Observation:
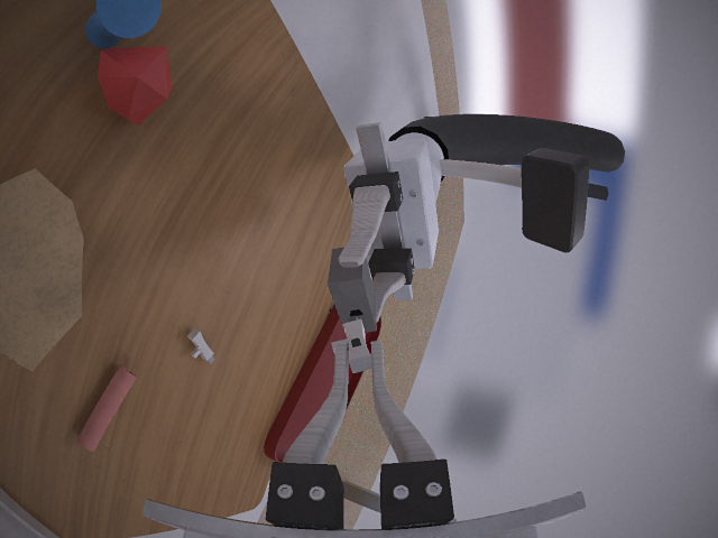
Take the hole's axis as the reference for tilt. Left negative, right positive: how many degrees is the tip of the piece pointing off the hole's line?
-8°
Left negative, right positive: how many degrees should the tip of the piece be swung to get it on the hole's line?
8°
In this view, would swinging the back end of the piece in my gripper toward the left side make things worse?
No
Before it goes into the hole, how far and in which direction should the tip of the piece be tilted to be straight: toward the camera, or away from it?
11° toward the camera
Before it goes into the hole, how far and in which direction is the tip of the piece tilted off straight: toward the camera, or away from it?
11° away from the camera
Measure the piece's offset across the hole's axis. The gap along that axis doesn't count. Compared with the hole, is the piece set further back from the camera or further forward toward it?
Further forward
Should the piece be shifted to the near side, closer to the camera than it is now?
No
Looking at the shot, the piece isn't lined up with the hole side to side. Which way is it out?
Left
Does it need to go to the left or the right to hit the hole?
right
